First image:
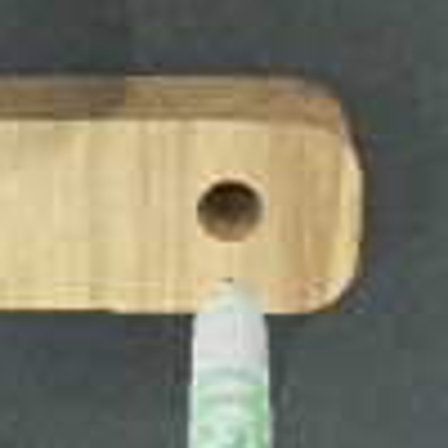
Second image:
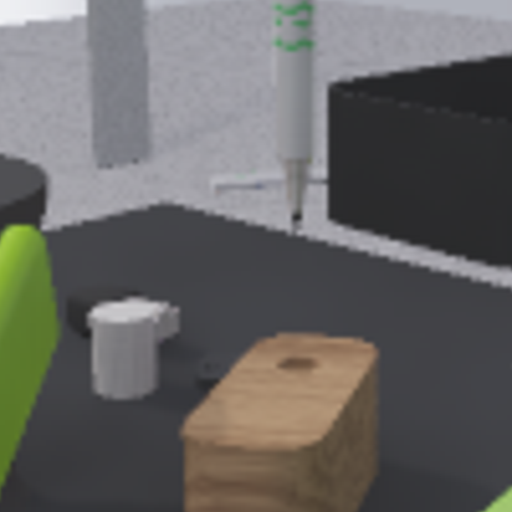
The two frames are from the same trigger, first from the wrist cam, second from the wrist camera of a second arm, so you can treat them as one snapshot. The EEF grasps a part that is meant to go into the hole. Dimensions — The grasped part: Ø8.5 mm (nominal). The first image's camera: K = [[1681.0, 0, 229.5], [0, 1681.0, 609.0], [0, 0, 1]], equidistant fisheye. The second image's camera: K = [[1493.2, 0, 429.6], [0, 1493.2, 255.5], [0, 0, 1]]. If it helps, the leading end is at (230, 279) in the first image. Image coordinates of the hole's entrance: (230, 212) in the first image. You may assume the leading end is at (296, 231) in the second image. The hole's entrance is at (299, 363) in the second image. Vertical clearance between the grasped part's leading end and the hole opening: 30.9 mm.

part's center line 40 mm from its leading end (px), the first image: (230, 403)
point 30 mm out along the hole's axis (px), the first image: (229, 280)
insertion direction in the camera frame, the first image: [0.00, -0.51, 0.86]
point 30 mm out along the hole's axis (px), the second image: (298, 235)
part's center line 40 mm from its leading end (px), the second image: (294, 49)
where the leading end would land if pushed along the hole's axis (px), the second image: (298, 363)
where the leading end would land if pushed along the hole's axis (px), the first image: (230, 209)
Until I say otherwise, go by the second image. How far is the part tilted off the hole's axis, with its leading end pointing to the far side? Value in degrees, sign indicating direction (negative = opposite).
0
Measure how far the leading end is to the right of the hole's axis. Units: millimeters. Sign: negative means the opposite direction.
-0.3
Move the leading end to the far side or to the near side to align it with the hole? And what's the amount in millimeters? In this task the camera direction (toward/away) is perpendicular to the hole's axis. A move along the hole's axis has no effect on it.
near side, 0.1 mm
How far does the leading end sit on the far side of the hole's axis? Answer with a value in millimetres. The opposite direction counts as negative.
0.1
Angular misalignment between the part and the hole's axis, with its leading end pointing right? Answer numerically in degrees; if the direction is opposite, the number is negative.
0
